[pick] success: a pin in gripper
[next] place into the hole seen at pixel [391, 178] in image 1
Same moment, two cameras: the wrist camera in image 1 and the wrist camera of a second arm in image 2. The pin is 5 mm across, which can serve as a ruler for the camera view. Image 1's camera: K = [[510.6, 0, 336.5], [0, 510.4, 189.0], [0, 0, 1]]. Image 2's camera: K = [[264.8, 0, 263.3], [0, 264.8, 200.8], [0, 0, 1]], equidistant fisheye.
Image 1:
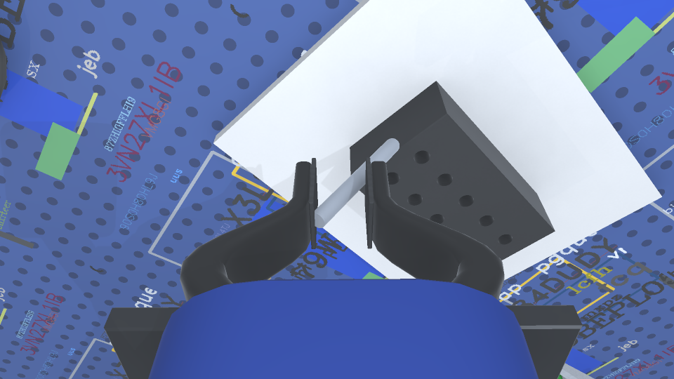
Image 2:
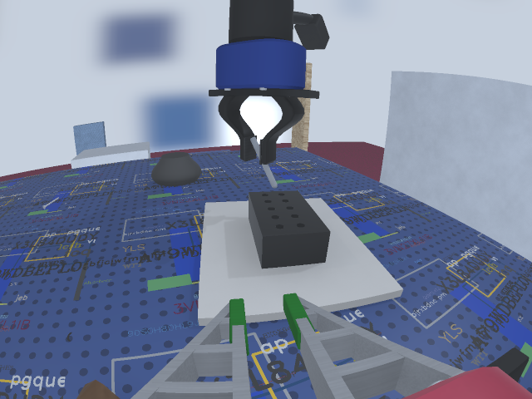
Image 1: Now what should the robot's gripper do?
Tilt the pin's rear end 31° to the right and 7° away from the viewer, pivoting on its tip. Shift the pin 0.31 cm to the left and 1.62 cm away from the viewer. Then slide it straight in.

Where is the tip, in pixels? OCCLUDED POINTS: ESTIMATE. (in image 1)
[395, 142]

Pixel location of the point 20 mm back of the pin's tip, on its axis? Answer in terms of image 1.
[366, 171]

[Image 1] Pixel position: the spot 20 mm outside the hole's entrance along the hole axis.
[396, 214]

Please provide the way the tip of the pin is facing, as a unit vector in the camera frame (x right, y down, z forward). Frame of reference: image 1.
[0.53, -0.52, 0.67]

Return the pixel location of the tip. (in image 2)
[275, 188]

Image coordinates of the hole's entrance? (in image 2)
[265, 195]

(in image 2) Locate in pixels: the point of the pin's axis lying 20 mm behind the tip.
[265, 166]

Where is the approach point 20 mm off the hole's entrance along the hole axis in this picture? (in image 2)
[265, 171]

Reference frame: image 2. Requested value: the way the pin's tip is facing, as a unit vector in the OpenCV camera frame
[0.42, 0.91, 0.05]

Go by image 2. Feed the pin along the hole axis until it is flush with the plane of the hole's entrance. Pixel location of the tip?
[275, 189]

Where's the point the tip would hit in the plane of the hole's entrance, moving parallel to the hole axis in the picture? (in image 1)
[395, 140]
